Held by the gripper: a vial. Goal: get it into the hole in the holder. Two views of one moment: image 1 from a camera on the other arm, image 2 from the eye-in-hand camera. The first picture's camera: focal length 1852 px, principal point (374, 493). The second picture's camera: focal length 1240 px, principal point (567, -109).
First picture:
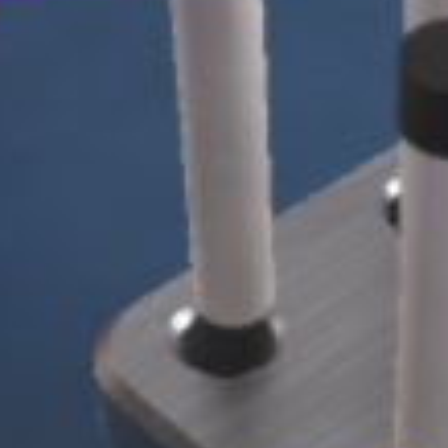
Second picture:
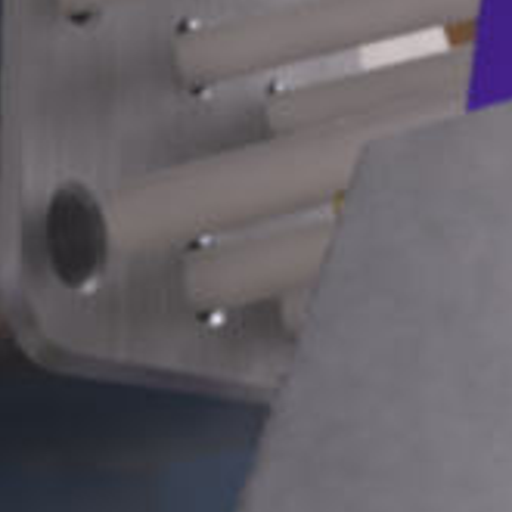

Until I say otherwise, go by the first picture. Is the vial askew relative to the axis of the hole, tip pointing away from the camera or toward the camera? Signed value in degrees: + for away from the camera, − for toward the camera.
-2
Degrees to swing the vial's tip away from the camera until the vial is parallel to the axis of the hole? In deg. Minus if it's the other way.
+2
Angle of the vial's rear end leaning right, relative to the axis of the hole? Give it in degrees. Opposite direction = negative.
0
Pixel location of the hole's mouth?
(226, 336)
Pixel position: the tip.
(234, 303)
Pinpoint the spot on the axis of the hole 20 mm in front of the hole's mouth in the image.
(217, 197)
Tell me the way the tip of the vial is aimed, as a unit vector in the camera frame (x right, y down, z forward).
[-0.01, 0.68, 0.73]
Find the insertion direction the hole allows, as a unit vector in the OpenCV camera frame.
[-0.02, 0.65, 0.76]
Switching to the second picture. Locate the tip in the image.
(122, 221)
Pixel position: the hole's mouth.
(78, 237)
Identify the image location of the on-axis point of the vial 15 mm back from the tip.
(243, 187)
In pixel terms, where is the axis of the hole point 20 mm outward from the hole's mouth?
(242, 197)
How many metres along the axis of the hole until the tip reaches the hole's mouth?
0.0051 m
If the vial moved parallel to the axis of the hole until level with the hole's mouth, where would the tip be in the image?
(81, 231)
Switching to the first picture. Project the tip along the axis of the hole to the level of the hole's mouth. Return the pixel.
(236, 336)
